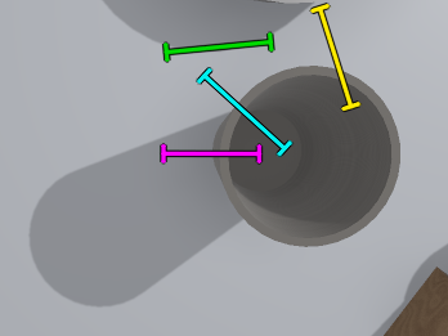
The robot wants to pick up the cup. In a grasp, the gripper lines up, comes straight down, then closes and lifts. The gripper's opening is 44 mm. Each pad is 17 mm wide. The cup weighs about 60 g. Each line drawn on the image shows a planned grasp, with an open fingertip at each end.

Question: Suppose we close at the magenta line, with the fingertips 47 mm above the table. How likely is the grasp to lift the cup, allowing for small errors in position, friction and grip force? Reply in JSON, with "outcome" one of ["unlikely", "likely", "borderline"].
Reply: {"outcome": "likely"}
